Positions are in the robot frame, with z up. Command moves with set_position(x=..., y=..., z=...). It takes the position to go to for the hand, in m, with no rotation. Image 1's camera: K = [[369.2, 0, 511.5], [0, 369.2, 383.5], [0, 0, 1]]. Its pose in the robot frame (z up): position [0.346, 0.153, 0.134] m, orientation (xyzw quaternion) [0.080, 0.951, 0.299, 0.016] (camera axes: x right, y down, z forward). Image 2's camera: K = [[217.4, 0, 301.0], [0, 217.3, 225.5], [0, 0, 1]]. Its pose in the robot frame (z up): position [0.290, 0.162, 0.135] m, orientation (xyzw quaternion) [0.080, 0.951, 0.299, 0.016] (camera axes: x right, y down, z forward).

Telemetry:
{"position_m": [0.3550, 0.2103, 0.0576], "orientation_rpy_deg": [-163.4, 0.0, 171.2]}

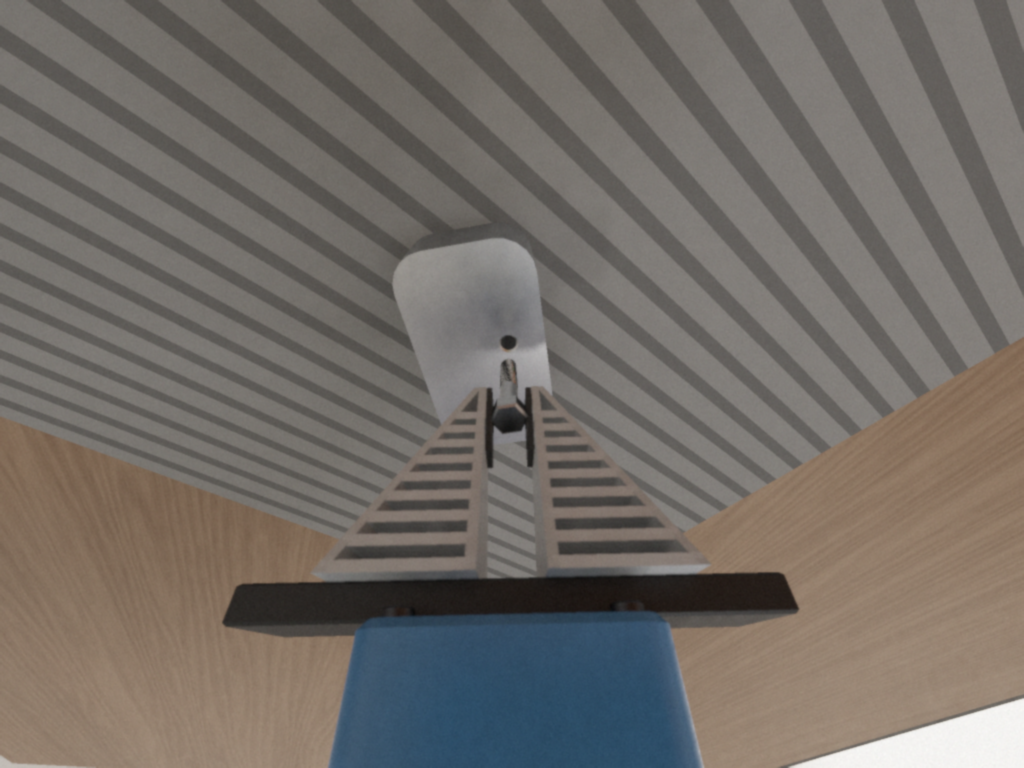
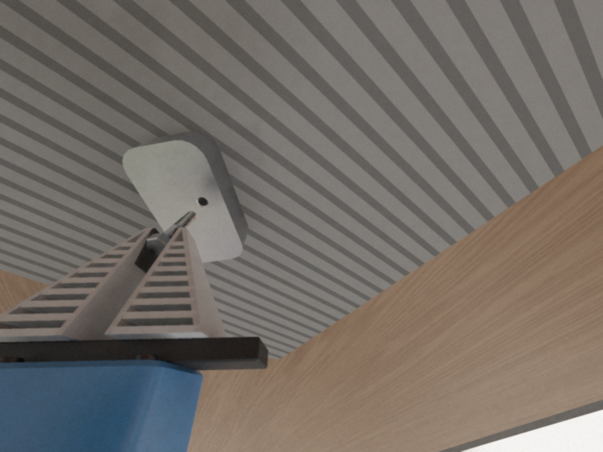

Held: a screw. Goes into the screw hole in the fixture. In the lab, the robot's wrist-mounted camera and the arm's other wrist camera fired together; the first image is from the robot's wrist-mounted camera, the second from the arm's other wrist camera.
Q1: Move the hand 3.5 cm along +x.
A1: set_position(x=0.3900, y=0.2103, z=0.0576)
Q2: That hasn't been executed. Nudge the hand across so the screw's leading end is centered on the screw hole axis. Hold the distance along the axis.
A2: set_position(x=0.3548, y=0.2105, z=0.0576)
